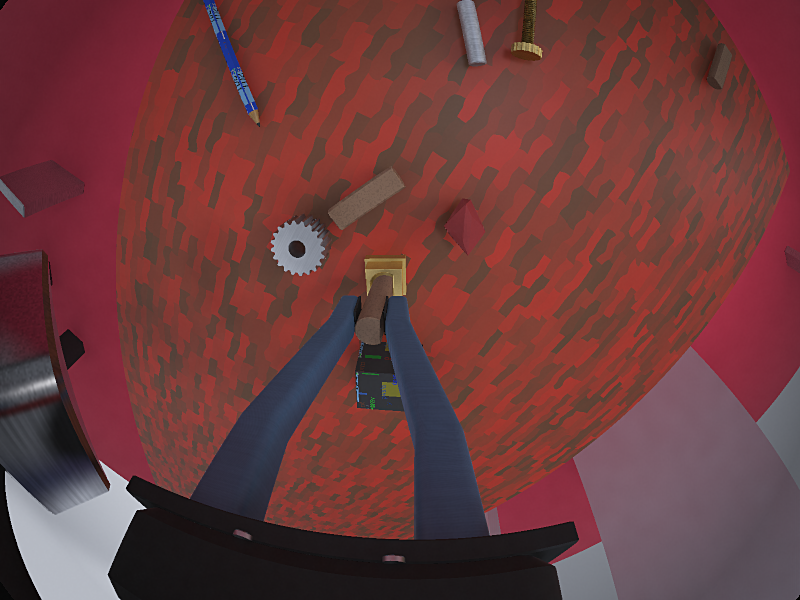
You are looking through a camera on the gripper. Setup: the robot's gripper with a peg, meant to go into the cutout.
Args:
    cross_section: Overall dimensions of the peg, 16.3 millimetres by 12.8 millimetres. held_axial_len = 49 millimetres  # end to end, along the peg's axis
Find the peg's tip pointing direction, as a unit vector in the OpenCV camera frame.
[0.09, -0.47, 0.88]
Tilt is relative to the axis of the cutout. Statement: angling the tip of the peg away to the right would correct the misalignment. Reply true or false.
false
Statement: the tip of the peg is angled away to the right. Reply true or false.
true
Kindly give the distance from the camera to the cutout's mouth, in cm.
20.0 cm
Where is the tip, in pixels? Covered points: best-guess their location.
(385, 286)
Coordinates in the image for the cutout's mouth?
(384, 285)
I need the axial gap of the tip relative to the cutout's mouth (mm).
8 mm
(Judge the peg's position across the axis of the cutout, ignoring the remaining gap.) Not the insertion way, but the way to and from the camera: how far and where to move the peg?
4 mm farther from the camera
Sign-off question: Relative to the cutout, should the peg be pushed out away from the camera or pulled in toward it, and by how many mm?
Out away from the camera, 4 mm
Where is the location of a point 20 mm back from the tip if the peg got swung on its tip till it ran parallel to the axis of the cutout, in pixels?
(382, 302)
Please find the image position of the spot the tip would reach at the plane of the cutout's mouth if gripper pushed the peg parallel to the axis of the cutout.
(386, 281)
